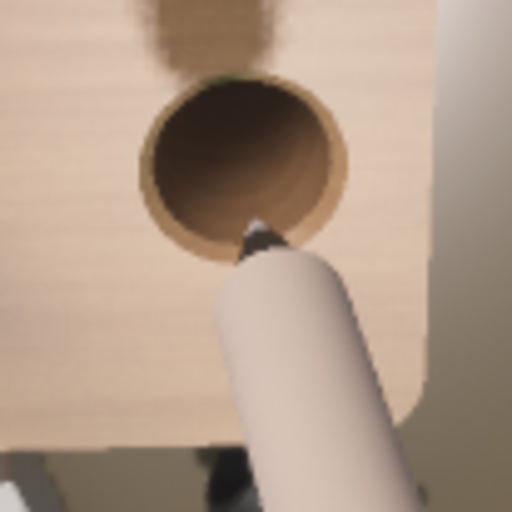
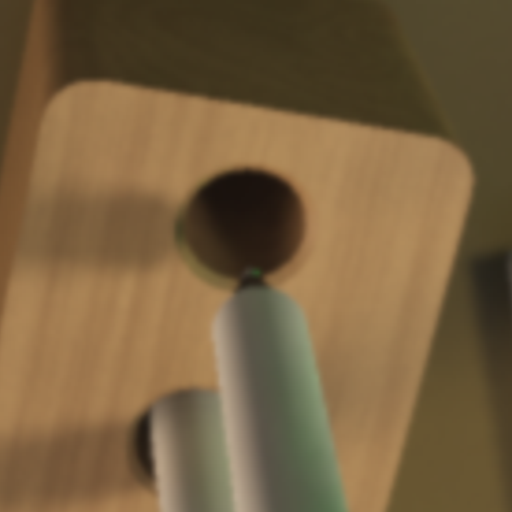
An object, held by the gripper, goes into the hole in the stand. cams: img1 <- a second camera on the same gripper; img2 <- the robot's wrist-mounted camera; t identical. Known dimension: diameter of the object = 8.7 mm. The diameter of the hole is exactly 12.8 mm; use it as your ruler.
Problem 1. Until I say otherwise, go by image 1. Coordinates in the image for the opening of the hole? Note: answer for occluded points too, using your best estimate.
(243, 169)
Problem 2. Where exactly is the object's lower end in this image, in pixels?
(256, 225)
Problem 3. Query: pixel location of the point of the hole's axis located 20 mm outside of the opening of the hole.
(272, 305)
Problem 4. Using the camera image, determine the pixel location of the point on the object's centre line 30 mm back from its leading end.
(322, 441)
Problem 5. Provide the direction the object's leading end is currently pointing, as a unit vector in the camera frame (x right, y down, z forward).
[-0.06, -0.28, 0.96]
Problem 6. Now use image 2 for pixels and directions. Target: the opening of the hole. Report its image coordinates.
(246, 228)
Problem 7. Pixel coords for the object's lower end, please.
(249, 272)
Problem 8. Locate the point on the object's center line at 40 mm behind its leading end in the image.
(286, 477)
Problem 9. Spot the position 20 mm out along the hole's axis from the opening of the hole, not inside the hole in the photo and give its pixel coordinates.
(267, 320)
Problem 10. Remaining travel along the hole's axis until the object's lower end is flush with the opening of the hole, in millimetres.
10.0 mm
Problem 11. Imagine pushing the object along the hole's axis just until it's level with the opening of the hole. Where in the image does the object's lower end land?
(240, 228)
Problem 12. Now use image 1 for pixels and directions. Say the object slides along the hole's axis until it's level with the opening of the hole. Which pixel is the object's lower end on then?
(242, 161)
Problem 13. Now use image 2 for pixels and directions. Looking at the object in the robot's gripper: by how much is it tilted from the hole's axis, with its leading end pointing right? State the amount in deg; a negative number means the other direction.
1.1
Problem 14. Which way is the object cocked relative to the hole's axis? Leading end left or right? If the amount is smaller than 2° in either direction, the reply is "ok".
ok
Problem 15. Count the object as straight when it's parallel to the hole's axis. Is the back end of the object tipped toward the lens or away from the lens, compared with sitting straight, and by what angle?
Toward the lens, 2.4°
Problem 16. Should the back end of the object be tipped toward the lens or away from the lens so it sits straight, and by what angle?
Away from the lens, 2.4°
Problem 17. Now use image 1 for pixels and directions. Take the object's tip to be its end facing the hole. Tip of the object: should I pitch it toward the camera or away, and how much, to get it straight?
Toward, 1.6°
